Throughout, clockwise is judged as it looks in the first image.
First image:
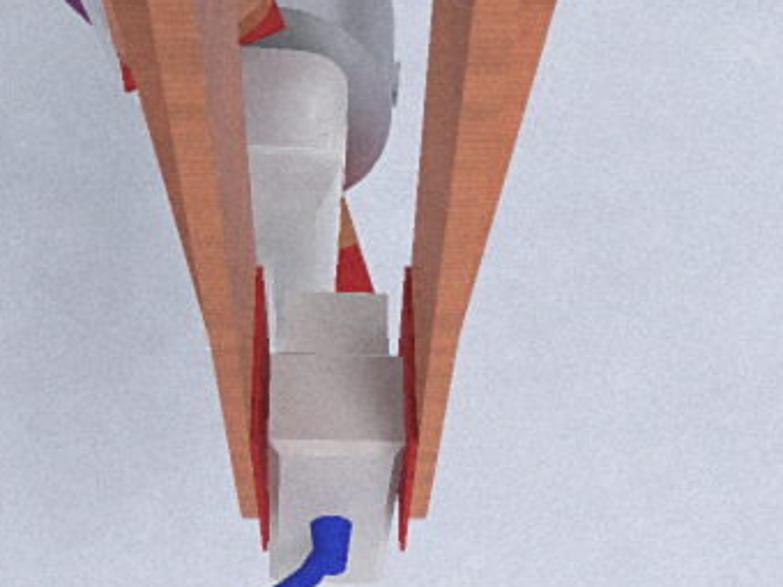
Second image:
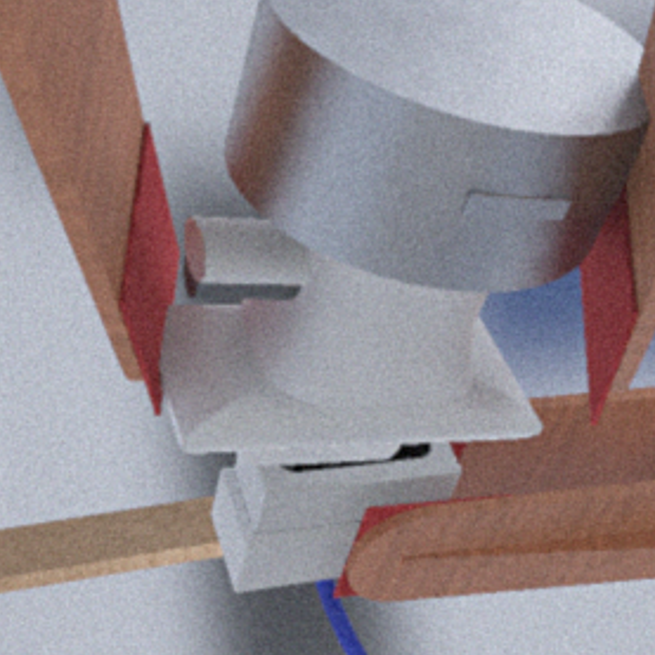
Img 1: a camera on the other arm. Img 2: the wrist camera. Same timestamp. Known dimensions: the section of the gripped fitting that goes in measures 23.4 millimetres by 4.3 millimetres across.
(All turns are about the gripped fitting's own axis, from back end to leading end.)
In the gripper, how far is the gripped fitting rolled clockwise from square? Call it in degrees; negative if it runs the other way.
21

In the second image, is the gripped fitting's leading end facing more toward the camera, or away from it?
Away
